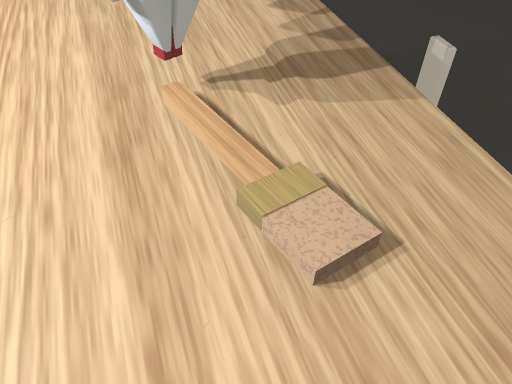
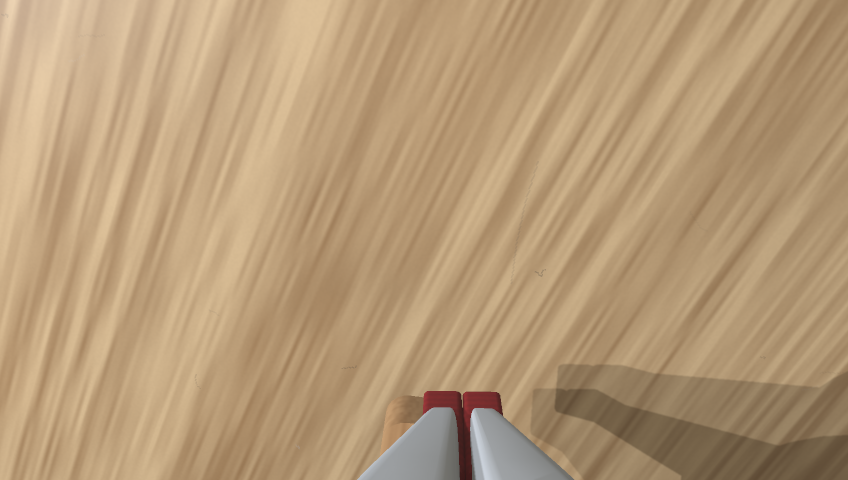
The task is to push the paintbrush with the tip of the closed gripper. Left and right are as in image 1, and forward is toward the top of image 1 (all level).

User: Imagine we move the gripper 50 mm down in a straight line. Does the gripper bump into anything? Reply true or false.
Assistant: true
